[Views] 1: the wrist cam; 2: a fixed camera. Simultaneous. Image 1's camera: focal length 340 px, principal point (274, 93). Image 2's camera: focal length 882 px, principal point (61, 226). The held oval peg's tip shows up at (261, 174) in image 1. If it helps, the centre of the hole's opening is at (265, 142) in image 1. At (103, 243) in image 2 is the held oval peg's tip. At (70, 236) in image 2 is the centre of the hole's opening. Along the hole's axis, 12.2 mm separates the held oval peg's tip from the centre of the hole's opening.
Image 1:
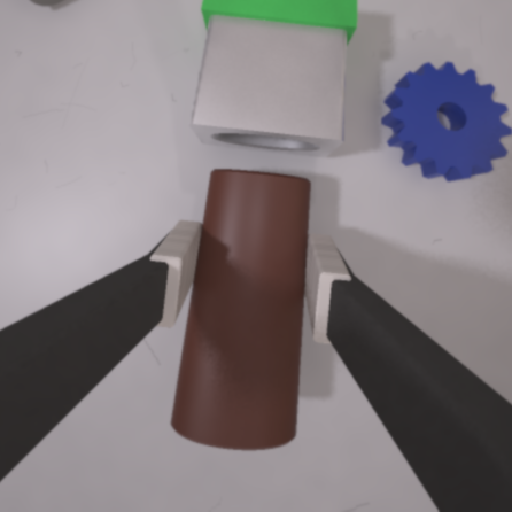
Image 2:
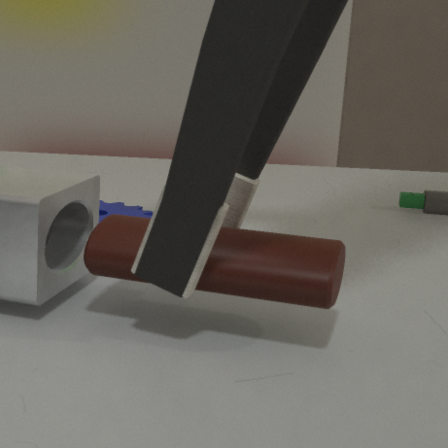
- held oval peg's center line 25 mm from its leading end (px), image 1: (253, 245)
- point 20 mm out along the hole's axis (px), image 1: (259, 195)
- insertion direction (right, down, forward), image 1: [0.10, -0.93, 0.35]
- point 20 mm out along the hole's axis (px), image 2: (125, 243)
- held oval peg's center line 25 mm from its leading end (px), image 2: (174, 253)
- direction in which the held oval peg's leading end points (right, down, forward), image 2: [-0.92, -0.12, 0.38]
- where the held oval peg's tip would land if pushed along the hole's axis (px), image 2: (70, 239)
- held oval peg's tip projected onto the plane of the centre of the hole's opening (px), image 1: (264, 143)
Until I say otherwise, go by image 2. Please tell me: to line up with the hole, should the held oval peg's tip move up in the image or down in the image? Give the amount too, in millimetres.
1.0 mm up
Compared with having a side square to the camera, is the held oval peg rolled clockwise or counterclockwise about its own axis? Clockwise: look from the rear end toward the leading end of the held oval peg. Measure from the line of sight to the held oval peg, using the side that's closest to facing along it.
counterclockwise
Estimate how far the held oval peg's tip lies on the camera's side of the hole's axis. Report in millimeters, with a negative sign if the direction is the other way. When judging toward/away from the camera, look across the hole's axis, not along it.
-0.1
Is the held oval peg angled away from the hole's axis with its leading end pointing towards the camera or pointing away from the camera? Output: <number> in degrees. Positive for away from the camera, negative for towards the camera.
0
